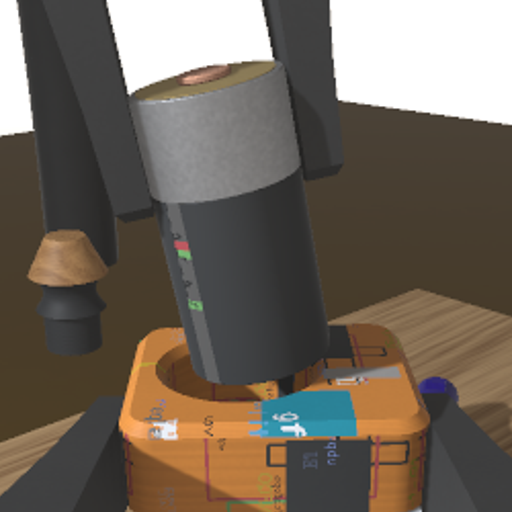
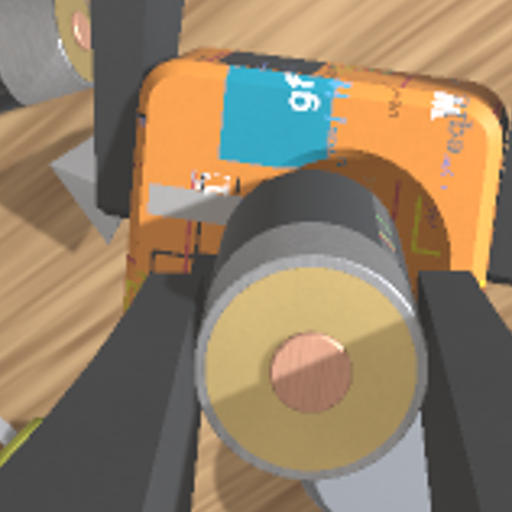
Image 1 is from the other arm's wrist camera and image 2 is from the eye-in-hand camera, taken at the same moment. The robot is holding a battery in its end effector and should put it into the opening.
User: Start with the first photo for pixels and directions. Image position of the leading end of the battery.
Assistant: [261, 353]
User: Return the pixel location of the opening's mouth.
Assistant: [239, 365]
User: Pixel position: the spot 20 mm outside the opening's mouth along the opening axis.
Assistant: [237, 262]
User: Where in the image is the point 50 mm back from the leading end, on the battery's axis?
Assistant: [204, 78]
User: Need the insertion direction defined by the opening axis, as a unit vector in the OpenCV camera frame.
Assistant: [0.03, 0.90, 0.44]
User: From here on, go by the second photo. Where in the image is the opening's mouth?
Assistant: [341, 256]
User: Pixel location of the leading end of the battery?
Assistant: [310, 259]
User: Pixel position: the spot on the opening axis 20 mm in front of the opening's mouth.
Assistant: [317, 294]
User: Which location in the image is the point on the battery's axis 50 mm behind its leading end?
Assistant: [310, 370]
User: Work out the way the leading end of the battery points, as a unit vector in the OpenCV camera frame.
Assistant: [0.02, -0.22, 0.98]
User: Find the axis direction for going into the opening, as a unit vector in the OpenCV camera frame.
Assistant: [0.19, -0.22, 0.96]
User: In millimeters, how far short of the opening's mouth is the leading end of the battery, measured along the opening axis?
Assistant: 2.2 mm
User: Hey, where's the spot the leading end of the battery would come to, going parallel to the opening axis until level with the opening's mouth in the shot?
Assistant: [313, 255]
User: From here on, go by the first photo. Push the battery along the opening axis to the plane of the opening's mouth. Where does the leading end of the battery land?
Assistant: [261, 364]
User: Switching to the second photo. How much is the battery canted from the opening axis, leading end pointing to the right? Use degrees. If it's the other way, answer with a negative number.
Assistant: -10
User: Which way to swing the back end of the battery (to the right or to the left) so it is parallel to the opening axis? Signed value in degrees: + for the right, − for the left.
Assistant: -10
